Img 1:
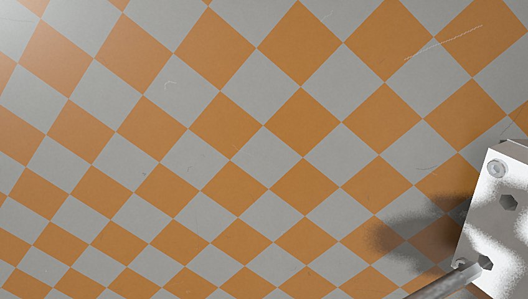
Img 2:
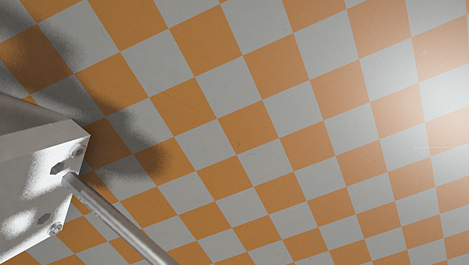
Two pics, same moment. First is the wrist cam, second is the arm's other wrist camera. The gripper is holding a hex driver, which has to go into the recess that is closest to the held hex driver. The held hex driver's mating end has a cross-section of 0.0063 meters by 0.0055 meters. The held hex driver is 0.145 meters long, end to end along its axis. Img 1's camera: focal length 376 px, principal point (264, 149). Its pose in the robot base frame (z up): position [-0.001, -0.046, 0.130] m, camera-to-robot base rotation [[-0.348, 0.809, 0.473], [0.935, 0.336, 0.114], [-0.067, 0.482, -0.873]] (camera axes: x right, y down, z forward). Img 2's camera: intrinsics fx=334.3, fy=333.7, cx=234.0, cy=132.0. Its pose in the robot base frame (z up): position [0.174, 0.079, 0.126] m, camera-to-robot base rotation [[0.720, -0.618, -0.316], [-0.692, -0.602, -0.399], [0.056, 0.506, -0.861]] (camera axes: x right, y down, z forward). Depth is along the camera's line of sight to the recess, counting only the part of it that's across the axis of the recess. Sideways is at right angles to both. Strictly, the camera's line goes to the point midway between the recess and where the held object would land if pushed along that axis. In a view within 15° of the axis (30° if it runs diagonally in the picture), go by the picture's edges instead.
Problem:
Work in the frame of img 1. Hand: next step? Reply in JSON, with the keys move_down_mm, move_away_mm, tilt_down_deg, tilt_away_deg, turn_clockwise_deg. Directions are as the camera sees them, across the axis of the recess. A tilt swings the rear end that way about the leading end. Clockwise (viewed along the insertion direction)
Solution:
{"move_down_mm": 0.0, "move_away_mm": -0.1, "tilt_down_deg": 0, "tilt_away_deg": 0, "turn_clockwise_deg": 0}
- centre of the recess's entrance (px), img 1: (485, 262)
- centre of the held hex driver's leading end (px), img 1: (475, 268)
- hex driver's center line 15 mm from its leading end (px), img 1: (449, 283)
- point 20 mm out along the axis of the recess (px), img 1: (451, 282)
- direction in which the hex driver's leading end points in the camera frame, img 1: [0.88, -0.24, 0.42]
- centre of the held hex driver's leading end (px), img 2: (67, 177)
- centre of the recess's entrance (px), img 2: (57, 168)
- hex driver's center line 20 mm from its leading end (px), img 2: (103, 208)
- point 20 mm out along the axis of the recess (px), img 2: (92, 199)
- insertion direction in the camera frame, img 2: [-0.79, -0.56, 0.25]
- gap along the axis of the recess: 5.7 mm
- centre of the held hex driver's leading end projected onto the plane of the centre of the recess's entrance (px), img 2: (57, 168)
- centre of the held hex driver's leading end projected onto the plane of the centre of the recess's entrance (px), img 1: (485, 262)
